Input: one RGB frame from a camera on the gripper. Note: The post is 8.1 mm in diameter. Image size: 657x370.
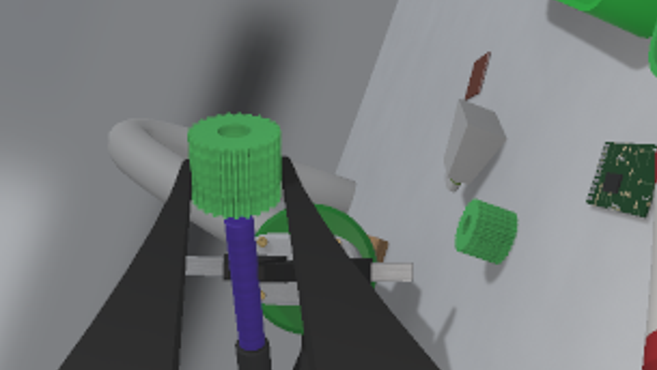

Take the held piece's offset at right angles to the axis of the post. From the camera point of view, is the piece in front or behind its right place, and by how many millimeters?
In front, 8 mm
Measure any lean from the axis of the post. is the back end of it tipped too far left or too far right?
right
